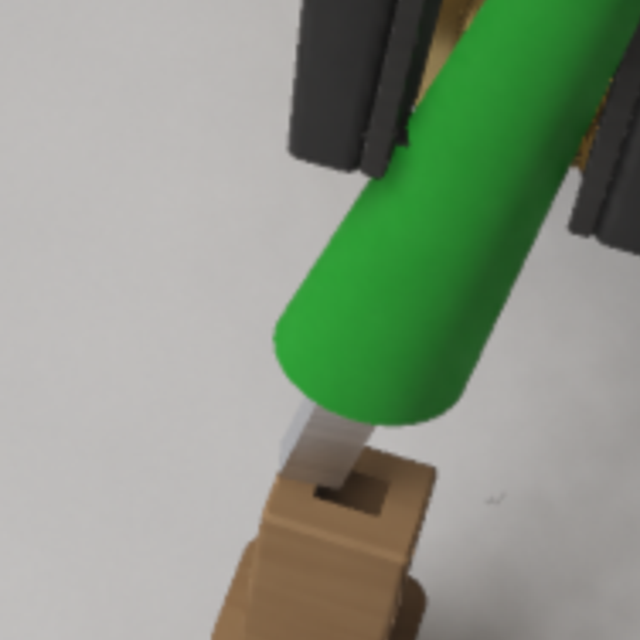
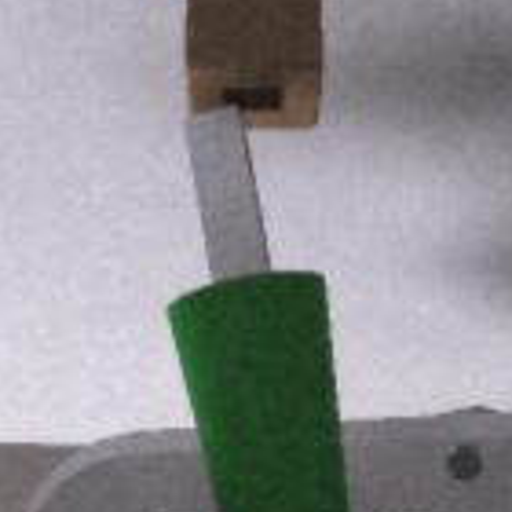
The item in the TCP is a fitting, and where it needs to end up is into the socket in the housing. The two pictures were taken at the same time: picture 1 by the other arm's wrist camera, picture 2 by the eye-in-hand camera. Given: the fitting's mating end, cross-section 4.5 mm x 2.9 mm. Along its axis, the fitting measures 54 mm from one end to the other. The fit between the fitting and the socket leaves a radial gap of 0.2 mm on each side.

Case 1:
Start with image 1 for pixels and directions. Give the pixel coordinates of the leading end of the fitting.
[309, 466]
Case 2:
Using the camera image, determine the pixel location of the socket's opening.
[351, 489]
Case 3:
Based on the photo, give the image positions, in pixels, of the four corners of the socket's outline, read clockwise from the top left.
[324, 462], [391, 482], [379, 517], [312, 497]
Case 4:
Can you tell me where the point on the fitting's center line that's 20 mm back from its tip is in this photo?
[393, 315]
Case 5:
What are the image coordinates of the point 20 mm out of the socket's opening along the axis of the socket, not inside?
[399, 296]
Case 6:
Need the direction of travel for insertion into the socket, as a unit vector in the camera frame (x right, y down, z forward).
[-0.06, 0.61, 0.79]
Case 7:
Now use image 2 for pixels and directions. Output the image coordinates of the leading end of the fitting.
[213, 118]
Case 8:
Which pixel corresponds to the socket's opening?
[254, 100]
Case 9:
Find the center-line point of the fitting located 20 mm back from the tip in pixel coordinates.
[256, 355]
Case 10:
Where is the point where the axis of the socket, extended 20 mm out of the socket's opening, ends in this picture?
[253, 329]
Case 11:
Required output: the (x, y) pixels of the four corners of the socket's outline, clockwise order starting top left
[223, 88], [284, 88], [283, 112], [224, 112]
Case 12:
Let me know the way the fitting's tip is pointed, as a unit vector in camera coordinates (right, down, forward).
[-0.17, -0.97, 0.15]
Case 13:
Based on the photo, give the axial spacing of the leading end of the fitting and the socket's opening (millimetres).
1.5
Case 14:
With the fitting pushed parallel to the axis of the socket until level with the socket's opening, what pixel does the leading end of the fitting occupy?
[214, 102]
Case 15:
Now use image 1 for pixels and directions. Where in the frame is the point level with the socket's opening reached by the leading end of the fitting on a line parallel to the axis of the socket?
[306, 478]
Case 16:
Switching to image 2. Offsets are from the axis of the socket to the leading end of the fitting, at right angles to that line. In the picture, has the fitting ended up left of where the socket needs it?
Yes
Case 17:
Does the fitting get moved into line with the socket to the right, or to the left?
right
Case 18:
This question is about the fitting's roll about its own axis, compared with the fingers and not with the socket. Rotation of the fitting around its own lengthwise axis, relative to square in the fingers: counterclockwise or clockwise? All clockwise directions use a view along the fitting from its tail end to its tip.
Counterclockwise
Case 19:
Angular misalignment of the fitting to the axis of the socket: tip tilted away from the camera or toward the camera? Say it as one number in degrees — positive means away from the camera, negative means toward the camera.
-7
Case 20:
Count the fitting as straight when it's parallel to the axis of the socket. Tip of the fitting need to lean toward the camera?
No
